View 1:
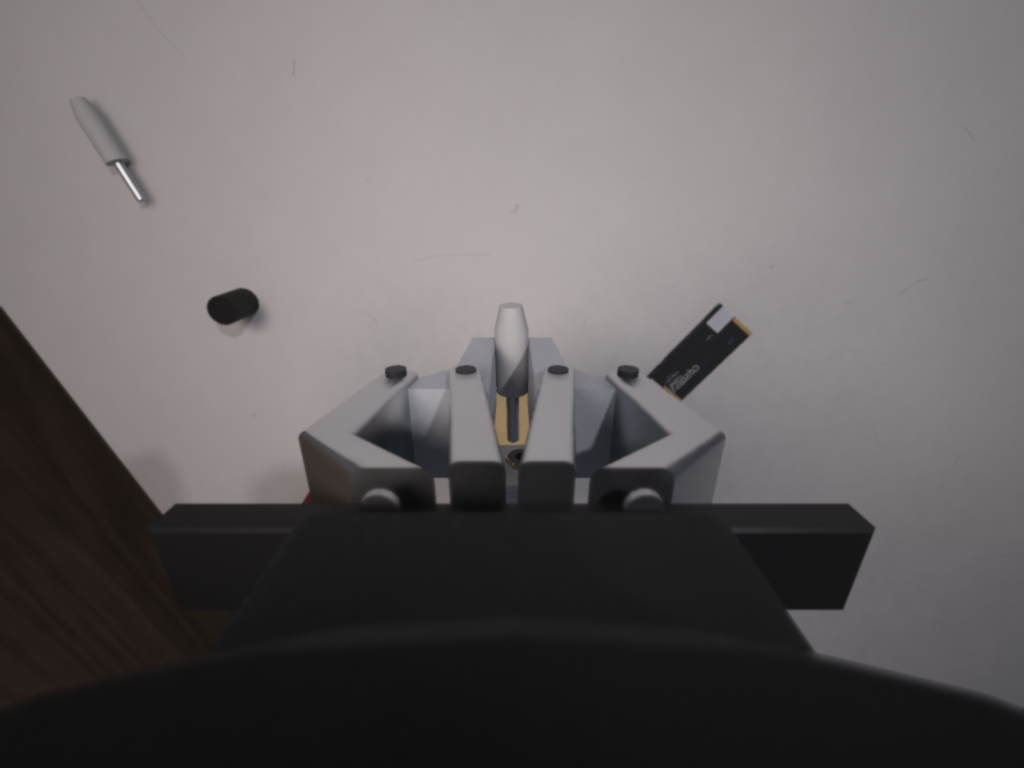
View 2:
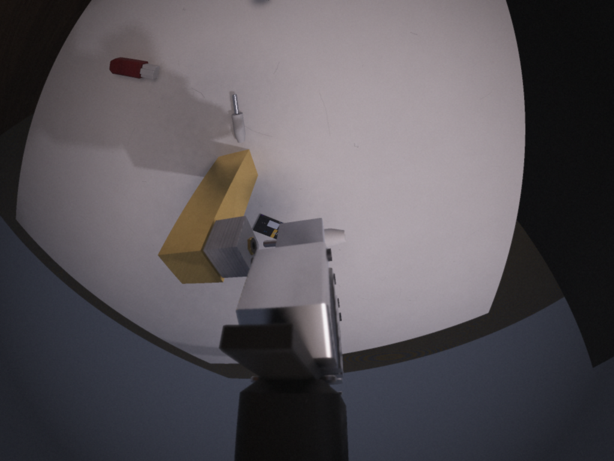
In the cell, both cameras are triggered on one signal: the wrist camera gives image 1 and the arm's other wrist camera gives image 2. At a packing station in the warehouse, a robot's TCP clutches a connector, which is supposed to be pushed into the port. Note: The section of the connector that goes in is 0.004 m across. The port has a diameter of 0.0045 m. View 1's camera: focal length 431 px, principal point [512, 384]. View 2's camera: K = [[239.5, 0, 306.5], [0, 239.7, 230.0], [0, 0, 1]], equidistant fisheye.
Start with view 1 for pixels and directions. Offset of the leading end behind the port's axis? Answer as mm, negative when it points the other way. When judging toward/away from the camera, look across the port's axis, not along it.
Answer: -2.5

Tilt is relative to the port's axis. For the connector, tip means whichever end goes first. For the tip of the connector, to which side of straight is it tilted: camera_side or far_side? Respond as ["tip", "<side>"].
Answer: ["tip", "far_side"]

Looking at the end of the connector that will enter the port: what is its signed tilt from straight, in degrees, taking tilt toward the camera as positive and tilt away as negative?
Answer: -2.2°

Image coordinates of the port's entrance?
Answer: [521, 456]

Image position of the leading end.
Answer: [513, 440]

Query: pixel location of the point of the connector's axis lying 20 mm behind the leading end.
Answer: [512, 384]

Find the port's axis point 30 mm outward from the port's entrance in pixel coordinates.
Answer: [521, 373]

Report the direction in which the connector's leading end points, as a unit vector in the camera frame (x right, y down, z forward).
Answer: [0.02, 0.90, 0.43]

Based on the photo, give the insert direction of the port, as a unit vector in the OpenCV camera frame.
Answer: [0.01, 0.92, 0.40]

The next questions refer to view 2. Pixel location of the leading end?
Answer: [264, 244]

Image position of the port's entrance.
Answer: [253, 245]

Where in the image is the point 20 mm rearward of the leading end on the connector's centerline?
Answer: [299, 240]

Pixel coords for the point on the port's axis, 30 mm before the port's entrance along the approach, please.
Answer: [304, 239]

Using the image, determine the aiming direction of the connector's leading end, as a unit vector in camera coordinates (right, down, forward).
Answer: [-0.98, 0.10, 0.18]

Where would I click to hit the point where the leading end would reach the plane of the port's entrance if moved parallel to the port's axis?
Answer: [251, 245]

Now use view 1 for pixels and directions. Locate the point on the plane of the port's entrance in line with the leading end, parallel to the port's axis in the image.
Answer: [513, 460]
